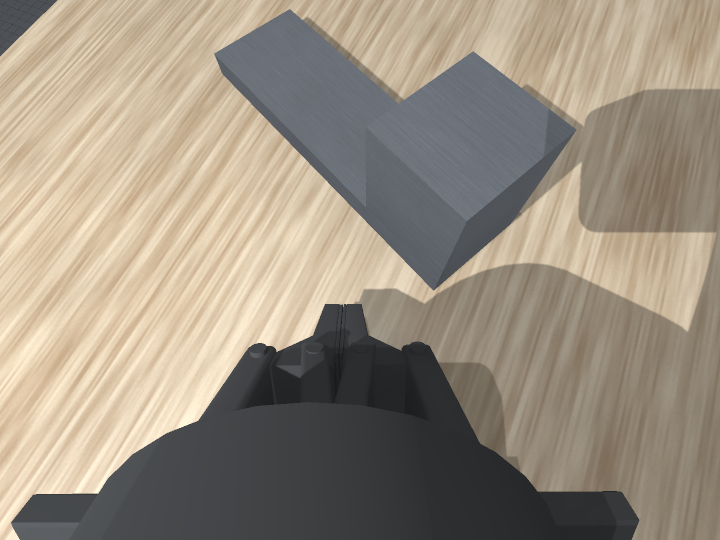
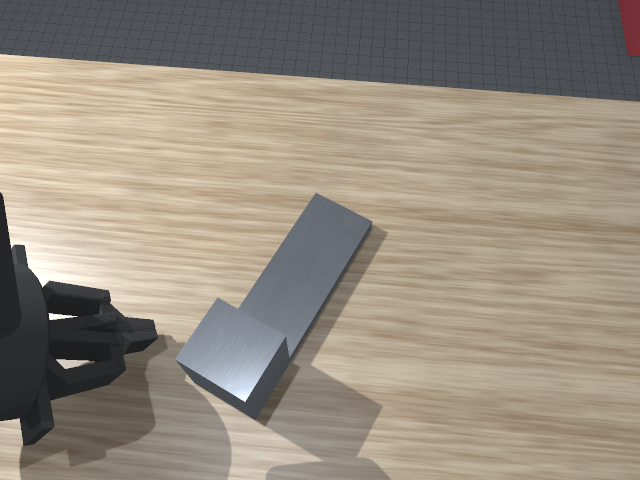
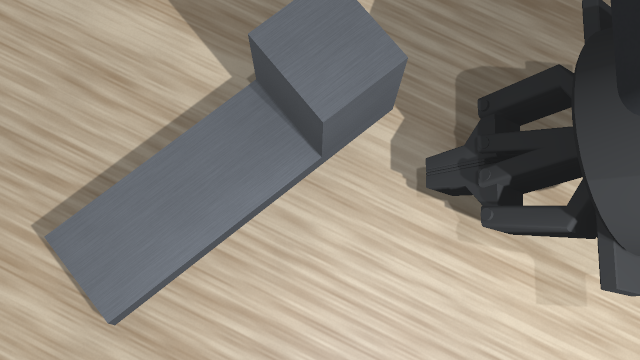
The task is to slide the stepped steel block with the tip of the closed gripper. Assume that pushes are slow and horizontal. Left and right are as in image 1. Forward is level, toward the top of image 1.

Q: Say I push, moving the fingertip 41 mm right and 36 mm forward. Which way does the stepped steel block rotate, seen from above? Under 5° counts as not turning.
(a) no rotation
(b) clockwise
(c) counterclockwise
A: c

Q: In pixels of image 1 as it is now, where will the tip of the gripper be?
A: [454, 231]

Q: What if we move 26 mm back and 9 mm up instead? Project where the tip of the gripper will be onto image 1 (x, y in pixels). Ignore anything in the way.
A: [341, 406]
